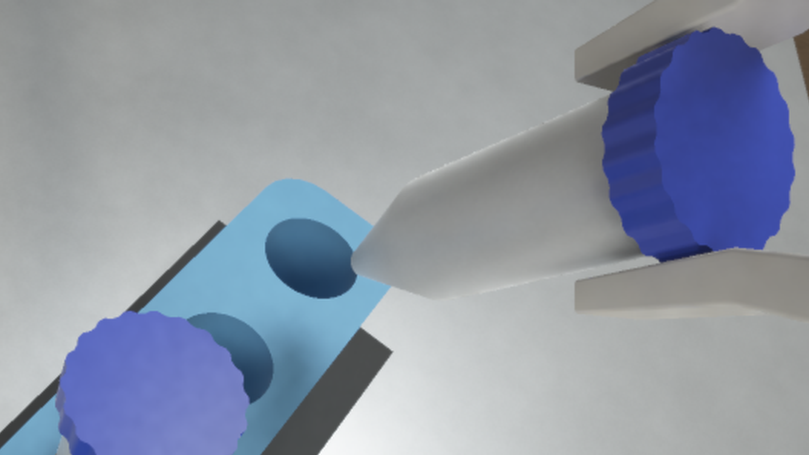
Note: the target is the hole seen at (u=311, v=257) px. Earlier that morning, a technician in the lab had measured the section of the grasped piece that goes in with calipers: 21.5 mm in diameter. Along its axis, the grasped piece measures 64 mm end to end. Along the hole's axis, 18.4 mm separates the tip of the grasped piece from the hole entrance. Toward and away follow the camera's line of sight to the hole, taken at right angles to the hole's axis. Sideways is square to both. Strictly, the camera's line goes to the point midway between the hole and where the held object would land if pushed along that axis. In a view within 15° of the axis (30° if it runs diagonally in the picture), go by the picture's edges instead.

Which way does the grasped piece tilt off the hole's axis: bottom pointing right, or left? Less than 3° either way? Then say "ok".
Left
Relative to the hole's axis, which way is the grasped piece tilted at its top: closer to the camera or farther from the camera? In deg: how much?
Closer, 13°
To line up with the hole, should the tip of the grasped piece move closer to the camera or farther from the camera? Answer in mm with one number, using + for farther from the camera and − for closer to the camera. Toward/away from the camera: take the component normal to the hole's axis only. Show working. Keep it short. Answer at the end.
Bottom at x=362, y=262, hole at x=311, y=257
Gap along the axis ≈ 18.4 mm
Pushed straight in, it lands at x=320, y=315
Its miss has a component of 43.1 px closer to the camera
Scale that way ≈ 3.4 px/mm
Offset = 43.1 / 3.4 = 12.7 mm
Final answer: +12.7
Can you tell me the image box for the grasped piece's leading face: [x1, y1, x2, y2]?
[350, 248, 372, 276]
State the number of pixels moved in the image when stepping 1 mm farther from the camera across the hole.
3.3
